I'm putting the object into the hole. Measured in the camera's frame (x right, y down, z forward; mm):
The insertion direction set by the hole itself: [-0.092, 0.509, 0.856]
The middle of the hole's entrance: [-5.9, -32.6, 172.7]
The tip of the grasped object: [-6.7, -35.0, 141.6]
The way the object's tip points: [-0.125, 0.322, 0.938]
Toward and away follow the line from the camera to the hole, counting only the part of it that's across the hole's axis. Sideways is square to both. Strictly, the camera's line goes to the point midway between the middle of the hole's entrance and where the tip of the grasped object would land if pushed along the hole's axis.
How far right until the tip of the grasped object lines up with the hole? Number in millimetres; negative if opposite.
3

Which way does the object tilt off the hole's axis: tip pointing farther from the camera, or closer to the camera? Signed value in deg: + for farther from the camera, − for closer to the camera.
11.6

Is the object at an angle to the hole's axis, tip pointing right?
no

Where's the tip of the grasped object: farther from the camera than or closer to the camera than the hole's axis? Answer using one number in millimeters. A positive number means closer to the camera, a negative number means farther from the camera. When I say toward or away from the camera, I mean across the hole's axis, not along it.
14
